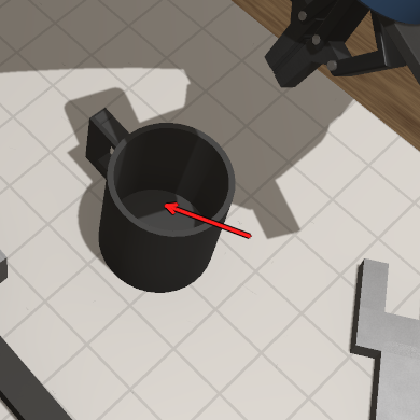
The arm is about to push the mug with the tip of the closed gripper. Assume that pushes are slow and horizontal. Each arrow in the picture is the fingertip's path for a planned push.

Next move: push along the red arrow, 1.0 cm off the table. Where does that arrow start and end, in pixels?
From (249, 236) to (166, 205)

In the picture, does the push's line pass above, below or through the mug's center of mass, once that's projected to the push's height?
Above it

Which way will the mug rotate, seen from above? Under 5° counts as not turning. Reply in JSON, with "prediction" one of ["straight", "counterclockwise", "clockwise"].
{"prediction": "counterclockwise"}
